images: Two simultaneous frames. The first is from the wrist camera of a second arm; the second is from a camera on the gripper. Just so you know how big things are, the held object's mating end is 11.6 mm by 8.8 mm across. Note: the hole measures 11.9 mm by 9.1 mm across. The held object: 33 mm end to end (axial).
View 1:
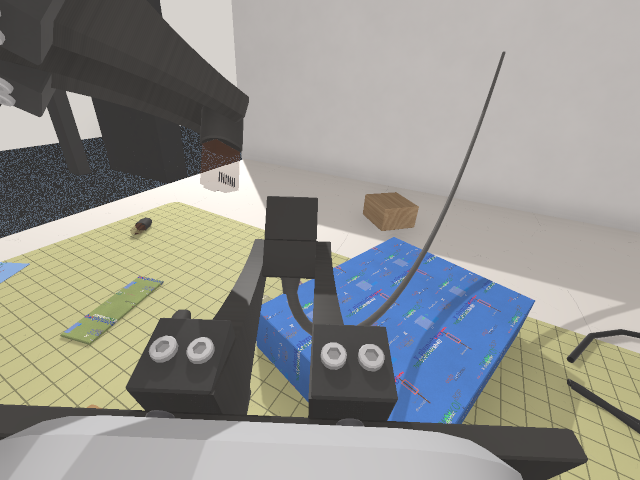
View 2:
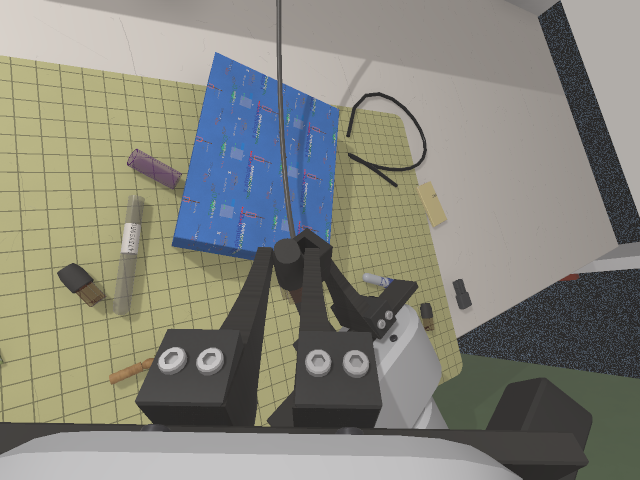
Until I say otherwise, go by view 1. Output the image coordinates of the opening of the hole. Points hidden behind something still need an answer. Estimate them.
[294, 203]
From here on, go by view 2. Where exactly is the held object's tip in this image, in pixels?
[293, 292]
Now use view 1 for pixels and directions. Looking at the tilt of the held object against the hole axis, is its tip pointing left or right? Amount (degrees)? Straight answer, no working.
right, 2.2°
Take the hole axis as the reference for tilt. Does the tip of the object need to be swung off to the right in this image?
No.
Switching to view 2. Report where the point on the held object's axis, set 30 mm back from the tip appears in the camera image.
[287, 255]
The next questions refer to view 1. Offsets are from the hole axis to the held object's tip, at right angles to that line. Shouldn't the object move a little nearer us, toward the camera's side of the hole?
No
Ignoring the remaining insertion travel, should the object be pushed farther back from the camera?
Yes.
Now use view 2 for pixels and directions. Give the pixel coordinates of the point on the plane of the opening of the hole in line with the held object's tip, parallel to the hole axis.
[293, 293]
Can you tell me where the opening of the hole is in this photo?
[307, 246]
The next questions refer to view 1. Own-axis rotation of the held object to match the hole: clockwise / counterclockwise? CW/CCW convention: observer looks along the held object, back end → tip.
counterclockwise
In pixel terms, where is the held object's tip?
[219, 187]
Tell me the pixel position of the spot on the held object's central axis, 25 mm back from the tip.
[223, 121]
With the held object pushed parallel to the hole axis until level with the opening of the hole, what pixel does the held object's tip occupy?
[219, 189]
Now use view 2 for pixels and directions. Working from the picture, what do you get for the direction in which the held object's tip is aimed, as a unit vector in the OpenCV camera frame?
[0.01, 0.63, 0.78]
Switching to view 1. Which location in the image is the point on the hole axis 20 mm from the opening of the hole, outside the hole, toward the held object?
[296, 155]
